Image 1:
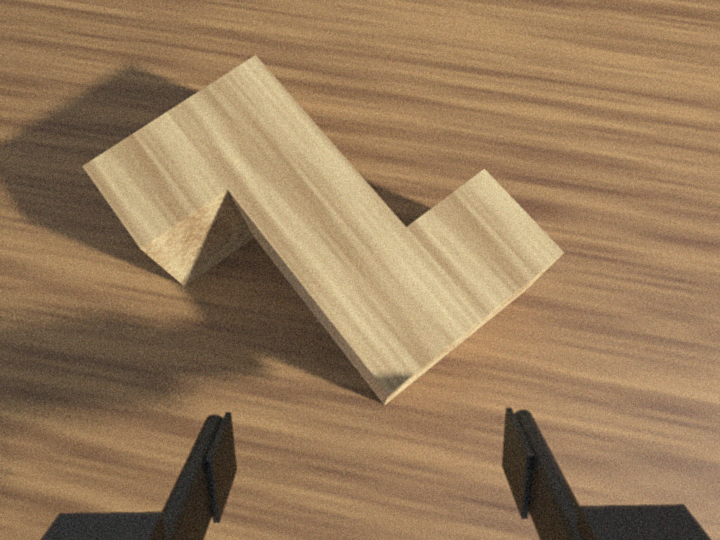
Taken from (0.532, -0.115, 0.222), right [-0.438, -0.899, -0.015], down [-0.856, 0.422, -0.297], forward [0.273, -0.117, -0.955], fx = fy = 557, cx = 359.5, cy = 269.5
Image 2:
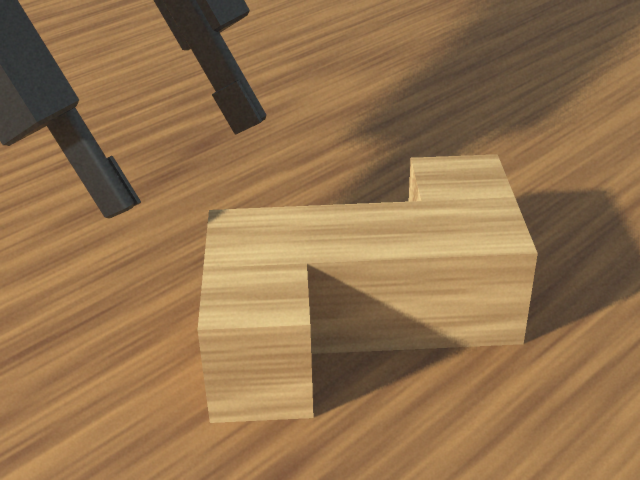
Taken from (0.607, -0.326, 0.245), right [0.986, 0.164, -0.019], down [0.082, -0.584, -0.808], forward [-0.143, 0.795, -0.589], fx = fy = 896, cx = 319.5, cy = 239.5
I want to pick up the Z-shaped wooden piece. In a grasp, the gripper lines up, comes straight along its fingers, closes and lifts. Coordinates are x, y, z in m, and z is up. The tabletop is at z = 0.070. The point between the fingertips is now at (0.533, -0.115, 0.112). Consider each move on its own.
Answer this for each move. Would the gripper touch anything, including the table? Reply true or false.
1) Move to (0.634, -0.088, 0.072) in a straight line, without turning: true
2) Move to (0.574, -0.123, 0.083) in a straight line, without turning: true
